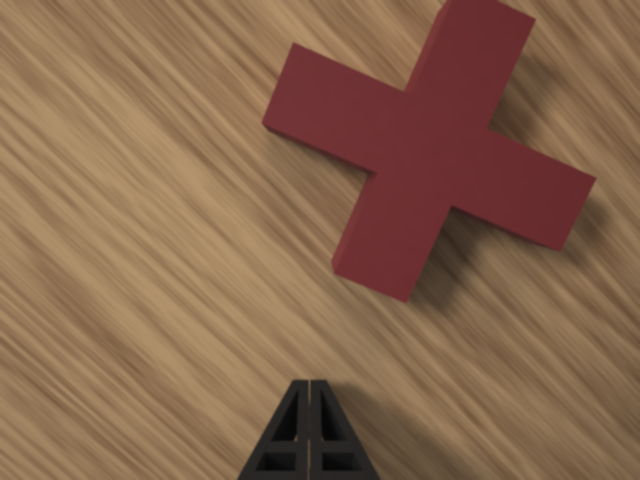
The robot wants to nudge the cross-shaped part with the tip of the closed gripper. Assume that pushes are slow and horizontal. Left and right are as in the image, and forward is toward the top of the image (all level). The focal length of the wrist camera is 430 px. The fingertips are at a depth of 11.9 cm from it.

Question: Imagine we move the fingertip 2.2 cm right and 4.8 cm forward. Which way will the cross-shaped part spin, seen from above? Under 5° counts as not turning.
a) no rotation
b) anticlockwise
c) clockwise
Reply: a

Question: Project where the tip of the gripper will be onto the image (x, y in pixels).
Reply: [391, 228]

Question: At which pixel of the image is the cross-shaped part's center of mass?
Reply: [422, 153]
